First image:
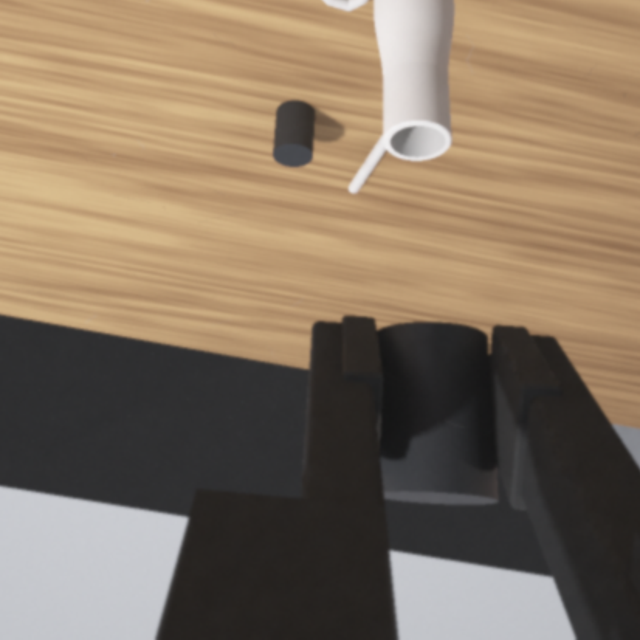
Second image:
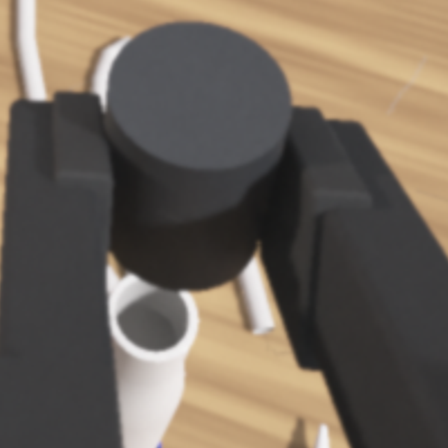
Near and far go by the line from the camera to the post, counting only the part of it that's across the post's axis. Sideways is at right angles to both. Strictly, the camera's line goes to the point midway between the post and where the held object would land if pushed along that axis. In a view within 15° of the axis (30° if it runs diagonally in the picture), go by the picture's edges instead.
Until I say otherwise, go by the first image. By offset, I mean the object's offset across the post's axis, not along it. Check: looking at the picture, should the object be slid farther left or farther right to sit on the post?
Farther left

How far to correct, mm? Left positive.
1 mm

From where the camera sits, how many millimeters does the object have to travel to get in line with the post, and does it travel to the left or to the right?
1 mm, to the left

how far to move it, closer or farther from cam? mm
farther, 1 mm

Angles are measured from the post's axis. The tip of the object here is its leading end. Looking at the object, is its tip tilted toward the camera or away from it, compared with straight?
toward
